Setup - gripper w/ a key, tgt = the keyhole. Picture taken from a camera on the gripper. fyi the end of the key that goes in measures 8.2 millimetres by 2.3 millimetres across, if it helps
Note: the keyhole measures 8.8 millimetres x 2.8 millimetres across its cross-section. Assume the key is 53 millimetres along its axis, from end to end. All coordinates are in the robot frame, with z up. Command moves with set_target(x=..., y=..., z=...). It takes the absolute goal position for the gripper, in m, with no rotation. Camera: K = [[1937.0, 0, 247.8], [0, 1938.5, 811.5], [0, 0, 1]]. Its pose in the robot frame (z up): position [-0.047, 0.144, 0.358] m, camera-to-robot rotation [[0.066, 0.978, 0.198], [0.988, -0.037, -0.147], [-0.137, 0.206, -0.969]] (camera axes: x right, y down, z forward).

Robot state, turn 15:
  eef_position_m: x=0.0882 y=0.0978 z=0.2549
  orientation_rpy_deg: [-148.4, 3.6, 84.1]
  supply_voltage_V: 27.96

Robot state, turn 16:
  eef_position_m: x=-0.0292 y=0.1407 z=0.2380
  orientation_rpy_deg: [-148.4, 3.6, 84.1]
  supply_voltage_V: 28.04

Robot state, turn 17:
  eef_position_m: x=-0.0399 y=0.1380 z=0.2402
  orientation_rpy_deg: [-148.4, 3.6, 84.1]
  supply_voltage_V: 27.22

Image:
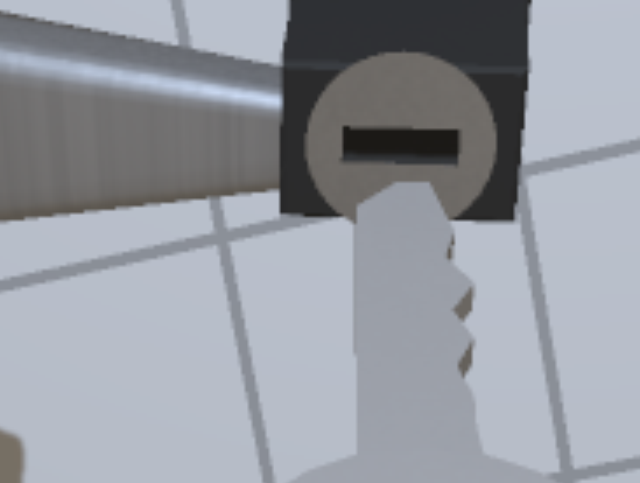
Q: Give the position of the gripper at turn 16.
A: x=-0.0292 y=0.1407 z=0.2380
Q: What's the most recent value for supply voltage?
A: 27.22 V
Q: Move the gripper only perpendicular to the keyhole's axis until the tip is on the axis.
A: set_target(x=-0.0410, y=0.1371, z=0.2409)
